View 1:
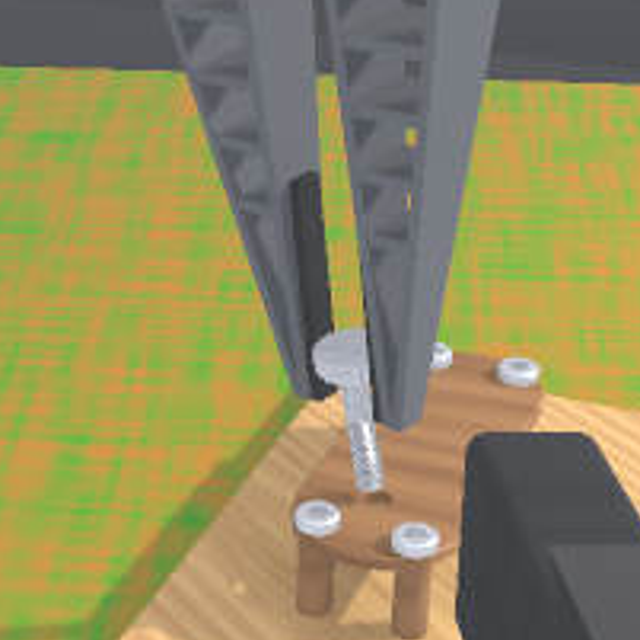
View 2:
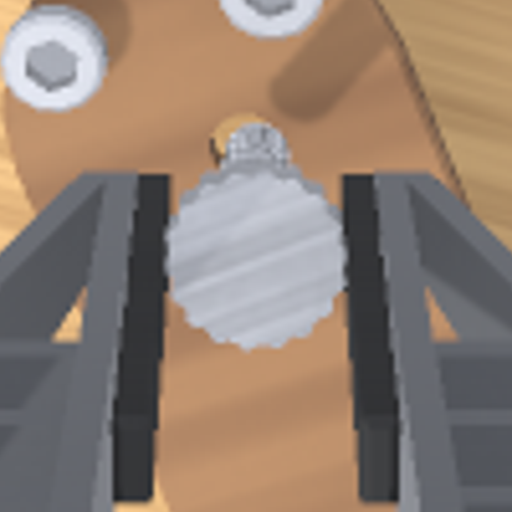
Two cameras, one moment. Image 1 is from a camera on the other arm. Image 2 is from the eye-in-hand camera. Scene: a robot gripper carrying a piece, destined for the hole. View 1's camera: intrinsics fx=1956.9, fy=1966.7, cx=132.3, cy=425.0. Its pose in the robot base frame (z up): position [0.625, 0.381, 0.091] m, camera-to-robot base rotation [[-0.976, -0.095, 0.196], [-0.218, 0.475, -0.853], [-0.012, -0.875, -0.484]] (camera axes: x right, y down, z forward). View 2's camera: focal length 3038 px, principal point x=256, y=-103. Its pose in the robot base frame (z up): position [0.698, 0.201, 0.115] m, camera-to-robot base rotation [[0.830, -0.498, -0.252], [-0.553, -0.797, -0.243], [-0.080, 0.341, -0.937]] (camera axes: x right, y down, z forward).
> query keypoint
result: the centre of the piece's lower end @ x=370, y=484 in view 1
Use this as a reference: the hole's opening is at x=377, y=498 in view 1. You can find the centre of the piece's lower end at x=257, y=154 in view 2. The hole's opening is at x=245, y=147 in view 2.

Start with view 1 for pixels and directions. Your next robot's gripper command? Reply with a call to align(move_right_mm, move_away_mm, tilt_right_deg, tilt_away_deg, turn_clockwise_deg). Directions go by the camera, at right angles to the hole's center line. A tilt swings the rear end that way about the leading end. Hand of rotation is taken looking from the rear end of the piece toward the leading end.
align(1.1, -0.1, 10, 6, 0)
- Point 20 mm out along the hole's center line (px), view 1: x=384, y=371
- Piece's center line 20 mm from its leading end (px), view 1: x=350, y=363
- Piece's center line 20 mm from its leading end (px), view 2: x=256, y=247
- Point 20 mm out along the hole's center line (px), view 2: x=214, y=302
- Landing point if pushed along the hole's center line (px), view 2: x=260, y=138
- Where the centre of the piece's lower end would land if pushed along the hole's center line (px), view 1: x=369, y=497
